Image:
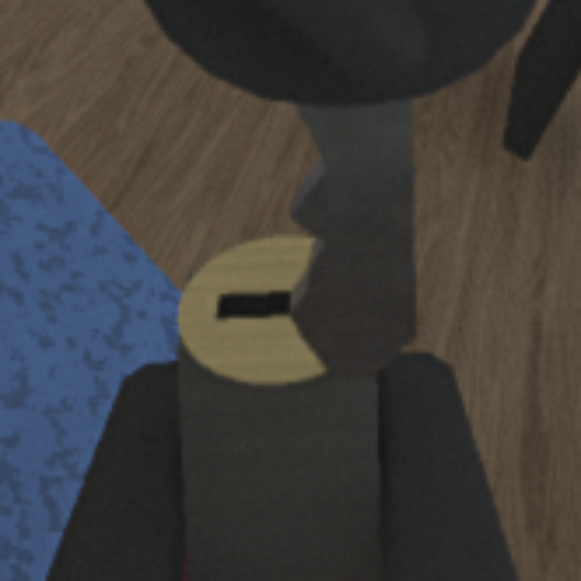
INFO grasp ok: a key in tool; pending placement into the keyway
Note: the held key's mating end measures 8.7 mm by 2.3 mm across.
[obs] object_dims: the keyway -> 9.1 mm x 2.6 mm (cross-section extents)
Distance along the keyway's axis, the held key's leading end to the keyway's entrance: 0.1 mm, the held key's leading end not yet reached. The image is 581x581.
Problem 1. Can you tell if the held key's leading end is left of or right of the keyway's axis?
right

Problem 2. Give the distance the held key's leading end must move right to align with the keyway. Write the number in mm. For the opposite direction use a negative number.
-5

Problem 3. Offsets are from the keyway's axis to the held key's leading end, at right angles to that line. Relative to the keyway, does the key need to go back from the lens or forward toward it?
Back from the lens, 6 mm.

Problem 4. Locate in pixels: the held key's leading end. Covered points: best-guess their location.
(353, 365)

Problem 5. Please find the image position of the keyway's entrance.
(279, 304)

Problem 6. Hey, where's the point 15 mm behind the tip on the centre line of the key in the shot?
(348, 161)

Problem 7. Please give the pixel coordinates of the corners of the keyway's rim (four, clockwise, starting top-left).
(218, 294), (341, 289), (341, 315), (215, 320)

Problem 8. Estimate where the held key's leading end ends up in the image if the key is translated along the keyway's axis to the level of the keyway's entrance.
(353, 367)

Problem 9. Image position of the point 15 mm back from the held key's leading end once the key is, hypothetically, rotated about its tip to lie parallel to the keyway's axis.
(348, 161)
